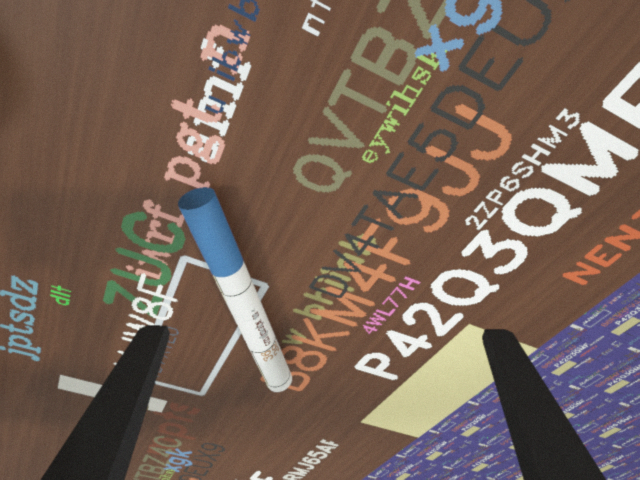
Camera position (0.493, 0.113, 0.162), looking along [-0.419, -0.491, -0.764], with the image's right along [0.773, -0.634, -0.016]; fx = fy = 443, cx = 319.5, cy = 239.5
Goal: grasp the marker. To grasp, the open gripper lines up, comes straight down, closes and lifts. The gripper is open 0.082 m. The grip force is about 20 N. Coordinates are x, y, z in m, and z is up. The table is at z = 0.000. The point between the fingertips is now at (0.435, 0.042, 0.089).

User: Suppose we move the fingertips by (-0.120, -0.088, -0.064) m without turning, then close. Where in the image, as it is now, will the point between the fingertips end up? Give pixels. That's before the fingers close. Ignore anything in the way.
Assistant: (260, 397)

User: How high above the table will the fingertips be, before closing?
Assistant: 0.025 m

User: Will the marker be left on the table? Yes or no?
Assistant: Yes
